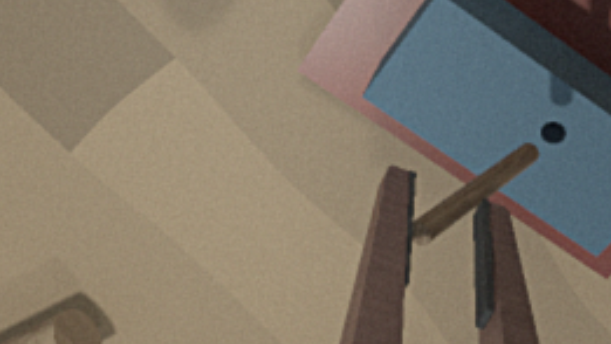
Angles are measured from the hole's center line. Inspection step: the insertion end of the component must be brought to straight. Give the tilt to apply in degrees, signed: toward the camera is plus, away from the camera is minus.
7.0°
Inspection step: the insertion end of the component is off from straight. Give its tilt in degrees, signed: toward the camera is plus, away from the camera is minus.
-7.0°
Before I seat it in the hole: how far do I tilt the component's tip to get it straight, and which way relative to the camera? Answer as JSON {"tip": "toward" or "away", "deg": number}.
{"tip": "toward", "deg": 7.0}
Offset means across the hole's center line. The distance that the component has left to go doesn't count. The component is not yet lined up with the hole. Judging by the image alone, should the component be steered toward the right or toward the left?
Toward the right
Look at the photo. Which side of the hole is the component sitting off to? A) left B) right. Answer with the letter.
A
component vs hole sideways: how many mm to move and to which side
4.6 mm, right
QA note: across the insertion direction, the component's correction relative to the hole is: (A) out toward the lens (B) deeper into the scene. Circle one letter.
B
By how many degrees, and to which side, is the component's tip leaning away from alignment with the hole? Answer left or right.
20.6 degrees, right
